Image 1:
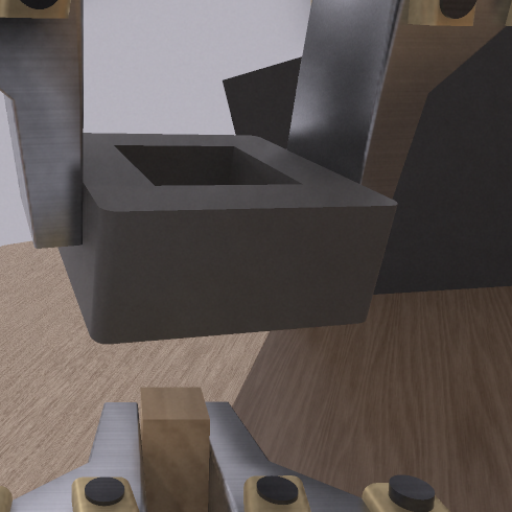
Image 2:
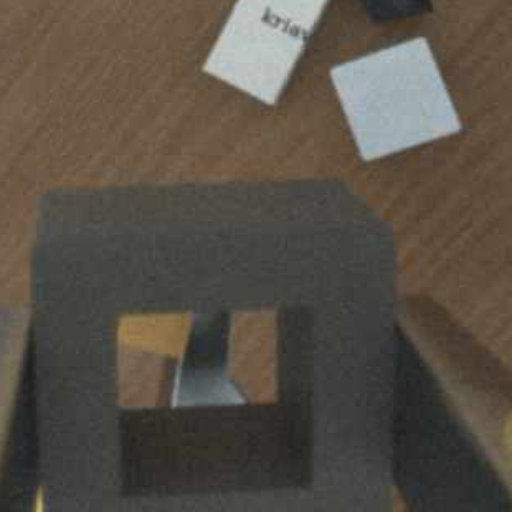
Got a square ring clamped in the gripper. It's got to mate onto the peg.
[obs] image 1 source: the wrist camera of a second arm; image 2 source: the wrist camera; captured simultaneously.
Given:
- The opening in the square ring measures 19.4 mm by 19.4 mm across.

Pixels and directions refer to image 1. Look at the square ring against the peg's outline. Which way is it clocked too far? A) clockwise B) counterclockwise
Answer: B

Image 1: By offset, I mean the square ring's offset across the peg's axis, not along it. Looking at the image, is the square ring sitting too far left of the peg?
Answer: No

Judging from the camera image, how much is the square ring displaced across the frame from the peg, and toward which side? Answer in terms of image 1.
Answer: 1.7 mm toward the right

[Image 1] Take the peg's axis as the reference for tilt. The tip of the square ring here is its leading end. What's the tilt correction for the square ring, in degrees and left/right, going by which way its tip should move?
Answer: 6° right

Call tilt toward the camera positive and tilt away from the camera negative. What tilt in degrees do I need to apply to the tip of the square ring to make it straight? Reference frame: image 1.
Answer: +10°

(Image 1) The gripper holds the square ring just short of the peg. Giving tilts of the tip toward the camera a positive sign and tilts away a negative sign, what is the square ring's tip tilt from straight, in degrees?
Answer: -10°

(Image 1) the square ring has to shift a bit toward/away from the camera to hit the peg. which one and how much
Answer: toward, 4.6 mm

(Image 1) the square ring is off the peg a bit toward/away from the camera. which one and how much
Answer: away, 4.6 mm

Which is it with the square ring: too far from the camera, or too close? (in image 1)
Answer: Too far from the camera, 4.6 mm.
